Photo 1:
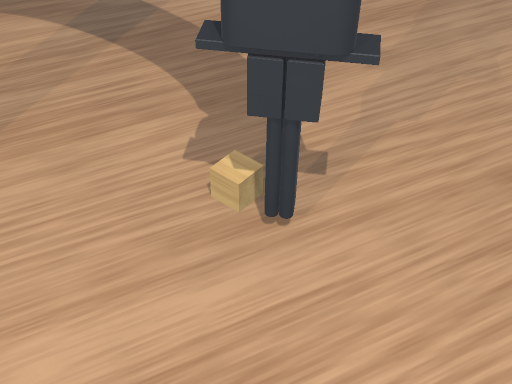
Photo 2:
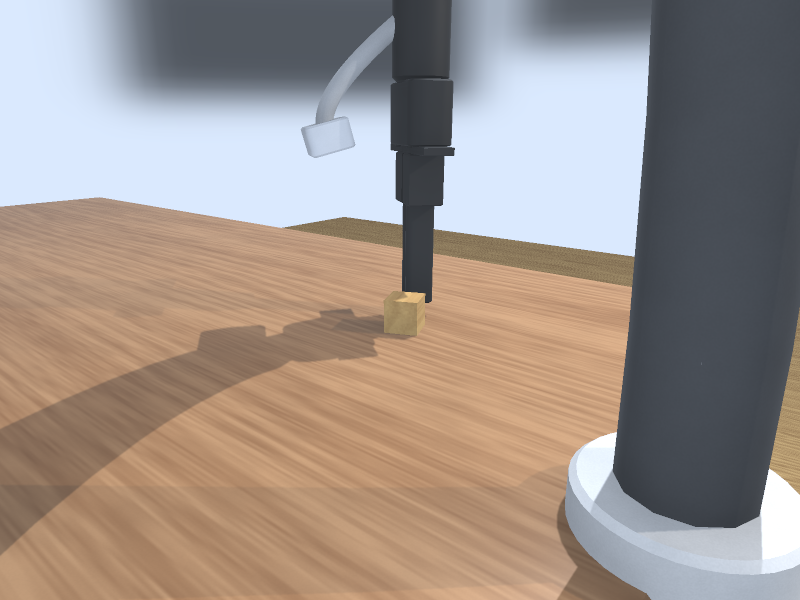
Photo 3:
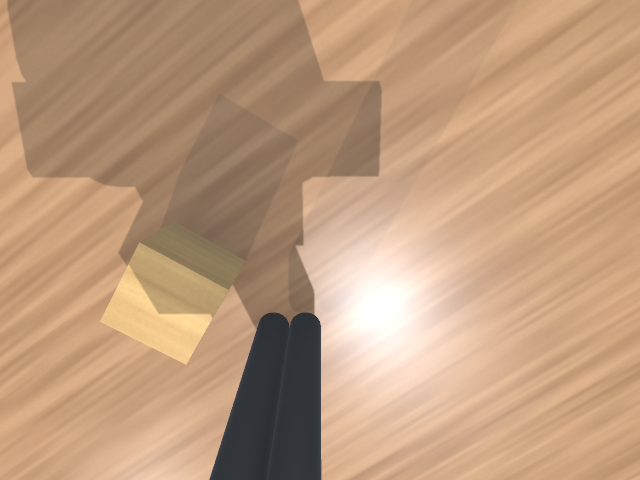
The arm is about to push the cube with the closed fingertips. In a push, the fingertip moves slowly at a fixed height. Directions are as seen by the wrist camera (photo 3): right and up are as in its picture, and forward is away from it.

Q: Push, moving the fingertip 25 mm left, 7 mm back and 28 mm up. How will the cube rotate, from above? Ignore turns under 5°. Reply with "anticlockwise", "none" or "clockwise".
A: anticlockwise

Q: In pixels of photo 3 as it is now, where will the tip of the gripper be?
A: (206, 259)
